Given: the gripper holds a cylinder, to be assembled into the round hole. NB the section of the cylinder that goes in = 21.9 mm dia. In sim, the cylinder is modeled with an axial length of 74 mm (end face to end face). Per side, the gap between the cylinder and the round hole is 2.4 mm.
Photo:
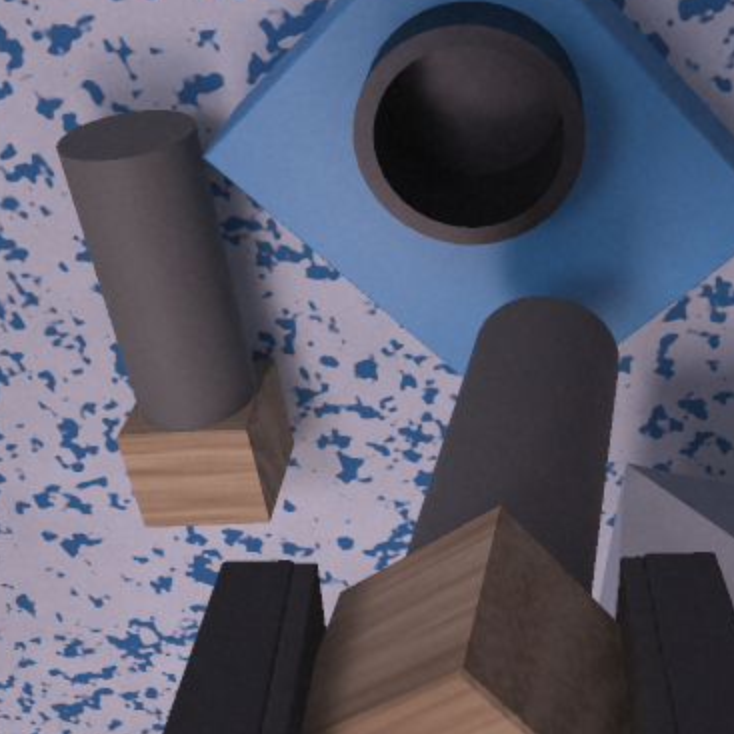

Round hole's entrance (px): (468, 141)
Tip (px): (546, 358)
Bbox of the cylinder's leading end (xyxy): [475, 295, 619, 416]
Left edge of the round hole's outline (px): (373, 136)
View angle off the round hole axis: 22°
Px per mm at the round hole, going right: 7.2
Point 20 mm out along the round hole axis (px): (459, 202)
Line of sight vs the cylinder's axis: 35°
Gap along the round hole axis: 5.3 mm
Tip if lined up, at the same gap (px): (466, 156)
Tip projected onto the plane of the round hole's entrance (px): (546, 339)
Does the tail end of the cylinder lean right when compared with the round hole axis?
No
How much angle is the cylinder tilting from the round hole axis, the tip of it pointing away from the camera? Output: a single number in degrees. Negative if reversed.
-1
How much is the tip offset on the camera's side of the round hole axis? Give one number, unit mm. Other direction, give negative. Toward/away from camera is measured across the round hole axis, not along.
-31.8
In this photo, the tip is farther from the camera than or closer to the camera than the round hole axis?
Farther
